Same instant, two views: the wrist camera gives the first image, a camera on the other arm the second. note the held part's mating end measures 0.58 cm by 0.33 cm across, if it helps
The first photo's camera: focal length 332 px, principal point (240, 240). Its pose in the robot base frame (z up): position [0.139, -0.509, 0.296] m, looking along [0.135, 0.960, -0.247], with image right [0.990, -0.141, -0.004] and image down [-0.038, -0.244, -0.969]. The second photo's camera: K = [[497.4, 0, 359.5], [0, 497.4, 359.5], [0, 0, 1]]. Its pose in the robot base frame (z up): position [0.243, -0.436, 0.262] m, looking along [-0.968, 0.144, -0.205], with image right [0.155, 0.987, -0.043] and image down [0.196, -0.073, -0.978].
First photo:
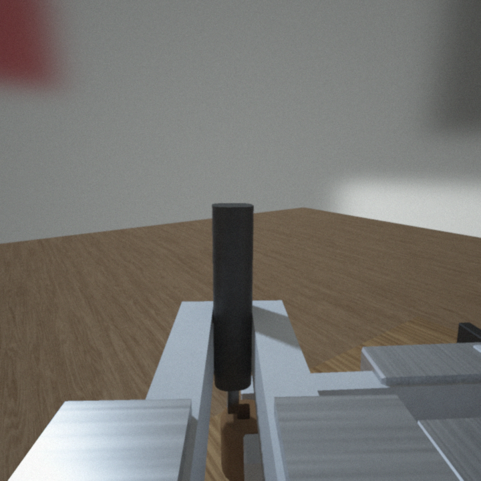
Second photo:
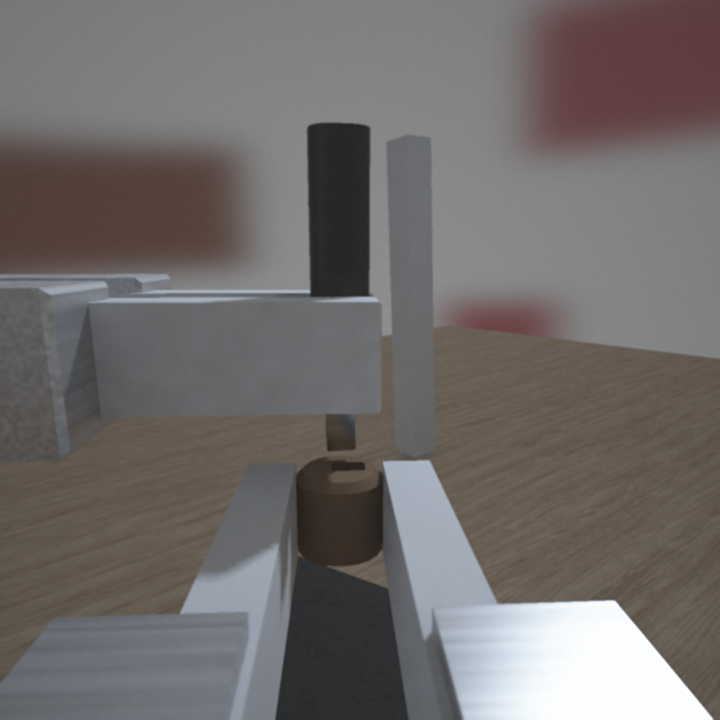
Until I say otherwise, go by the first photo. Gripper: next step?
Roll the held part 5.3 degrees clockwise, as seen from its rear end. Shift the held part 3.3 mm right and 1.4 mm away from the camera. Then push it straight in.

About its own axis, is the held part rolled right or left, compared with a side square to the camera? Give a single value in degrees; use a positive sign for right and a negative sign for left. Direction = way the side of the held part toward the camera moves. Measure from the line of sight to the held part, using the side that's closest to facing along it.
+5.6

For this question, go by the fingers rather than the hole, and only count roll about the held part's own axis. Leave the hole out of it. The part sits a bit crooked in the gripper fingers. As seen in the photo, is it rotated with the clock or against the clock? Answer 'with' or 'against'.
against
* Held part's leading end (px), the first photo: (232, 407)
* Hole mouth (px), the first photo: (243, 411)
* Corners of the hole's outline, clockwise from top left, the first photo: (236, 403), (249, 403), (250, 419), (236, 419)
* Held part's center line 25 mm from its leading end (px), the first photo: (232, 328)
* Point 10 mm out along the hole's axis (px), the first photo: (243, 381)
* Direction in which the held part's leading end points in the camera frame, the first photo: [-0.01, 0.98, 0.20]
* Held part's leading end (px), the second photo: (340, 447)
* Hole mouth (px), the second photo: (348, 466)
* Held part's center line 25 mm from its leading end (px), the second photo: (339, 324)
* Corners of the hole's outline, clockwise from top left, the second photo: (331, 462), (364, 461), (365, 470), (330, 471)
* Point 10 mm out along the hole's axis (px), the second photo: (347, 417)
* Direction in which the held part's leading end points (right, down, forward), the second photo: [0.00, 0.98, 0.21]
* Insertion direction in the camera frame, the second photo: [0.00, 0.98, 0.20]
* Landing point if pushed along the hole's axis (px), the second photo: (340, 459)
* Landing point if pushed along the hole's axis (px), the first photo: (232, 414)

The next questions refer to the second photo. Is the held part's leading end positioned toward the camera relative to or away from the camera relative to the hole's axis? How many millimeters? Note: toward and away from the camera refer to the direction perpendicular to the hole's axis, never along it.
3.3 mm away

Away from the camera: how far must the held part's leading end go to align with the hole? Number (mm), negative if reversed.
-3.3

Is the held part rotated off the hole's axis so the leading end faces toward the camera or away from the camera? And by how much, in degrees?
0.5 degrees away

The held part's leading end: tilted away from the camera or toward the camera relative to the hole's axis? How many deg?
0.5 degrees away
